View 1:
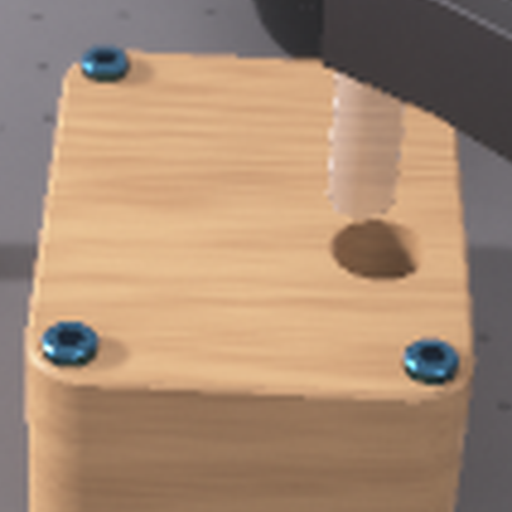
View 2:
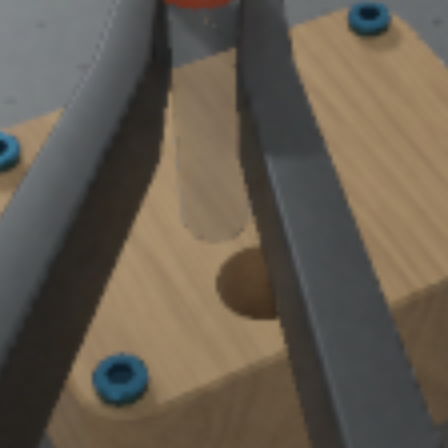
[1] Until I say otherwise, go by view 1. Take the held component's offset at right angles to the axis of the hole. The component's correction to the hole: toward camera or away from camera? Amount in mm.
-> Away from camera, 5 mm.

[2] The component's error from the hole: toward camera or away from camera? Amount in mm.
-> Toward camera, 5 mm.

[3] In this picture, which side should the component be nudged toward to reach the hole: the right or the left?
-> It should be nudged toward the right.

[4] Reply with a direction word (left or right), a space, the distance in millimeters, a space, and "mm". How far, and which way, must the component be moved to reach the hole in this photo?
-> right 3 mm

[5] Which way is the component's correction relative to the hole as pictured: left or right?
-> Right
